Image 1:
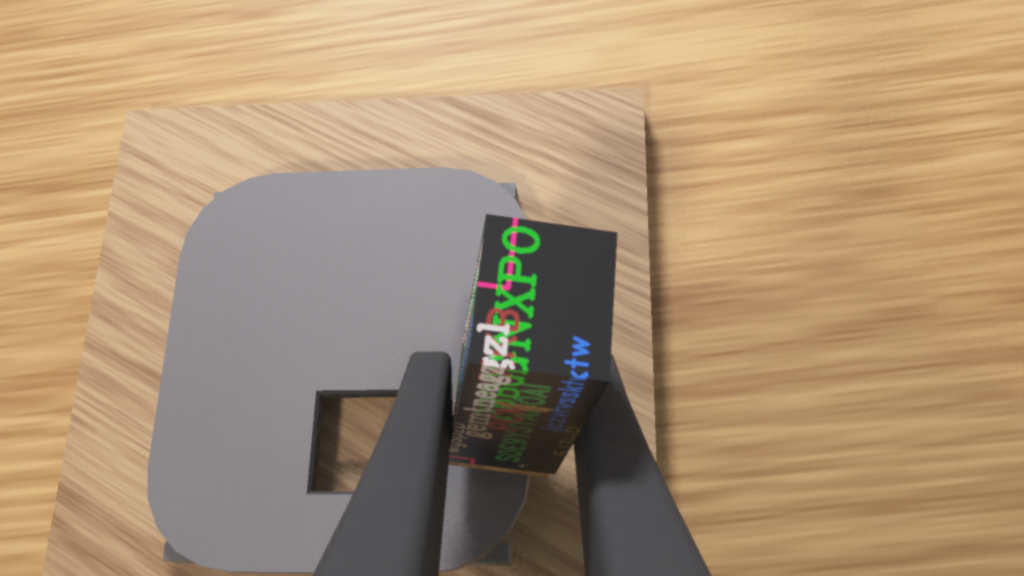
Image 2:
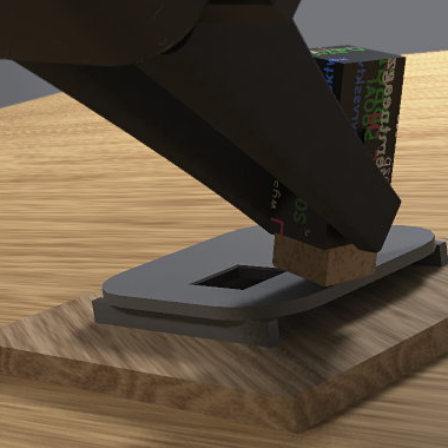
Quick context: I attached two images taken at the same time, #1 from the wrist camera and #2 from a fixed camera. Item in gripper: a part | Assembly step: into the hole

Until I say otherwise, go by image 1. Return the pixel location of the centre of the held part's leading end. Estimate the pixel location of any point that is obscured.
(501, 423)
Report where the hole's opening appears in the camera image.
(362, 441)
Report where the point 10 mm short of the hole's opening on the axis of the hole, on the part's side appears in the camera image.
(347, 427)
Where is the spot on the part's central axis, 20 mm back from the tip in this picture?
(516, 380)
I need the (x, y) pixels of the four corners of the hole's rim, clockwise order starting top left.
(318, 393), (414, 392), (408, 490), (310, 490)
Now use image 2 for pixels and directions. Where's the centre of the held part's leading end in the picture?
(323, 270)
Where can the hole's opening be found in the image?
(240, 276)
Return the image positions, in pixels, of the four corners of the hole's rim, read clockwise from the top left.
(191, 283), (237, 265), (289, 269), (243, 289)
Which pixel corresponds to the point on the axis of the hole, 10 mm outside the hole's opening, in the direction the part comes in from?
(234, 236)
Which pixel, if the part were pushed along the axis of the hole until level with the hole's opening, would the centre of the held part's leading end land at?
(324, 281)
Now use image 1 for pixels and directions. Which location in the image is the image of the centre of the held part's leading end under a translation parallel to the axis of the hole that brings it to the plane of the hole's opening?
(503, 427)
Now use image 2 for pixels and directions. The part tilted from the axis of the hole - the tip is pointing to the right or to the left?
Left
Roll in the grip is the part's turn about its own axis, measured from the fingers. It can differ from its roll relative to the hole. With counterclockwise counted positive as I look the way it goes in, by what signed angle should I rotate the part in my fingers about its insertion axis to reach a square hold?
5°
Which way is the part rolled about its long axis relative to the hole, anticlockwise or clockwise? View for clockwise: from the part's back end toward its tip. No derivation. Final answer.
Clockwise
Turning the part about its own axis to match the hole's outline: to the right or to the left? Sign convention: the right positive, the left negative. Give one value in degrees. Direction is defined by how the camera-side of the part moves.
4
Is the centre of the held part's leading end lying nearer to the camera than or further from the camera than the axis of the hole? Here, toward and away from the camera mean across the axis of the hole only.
Nearer
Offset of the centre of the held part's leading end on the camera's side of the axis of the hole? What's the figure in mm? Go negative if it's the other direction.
14.1
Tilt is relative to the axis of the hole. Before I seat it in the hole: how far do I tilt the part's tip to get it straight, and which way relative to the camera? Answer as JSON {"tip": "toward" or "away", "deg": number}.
{"tip": "toward", "deg": 5}
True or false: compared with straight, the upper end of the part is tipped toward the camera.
True
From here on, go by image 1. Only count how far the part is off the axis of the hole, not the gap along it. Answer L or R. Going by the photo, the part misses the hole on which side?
R
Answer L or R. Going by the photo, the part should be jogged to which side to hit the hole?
L
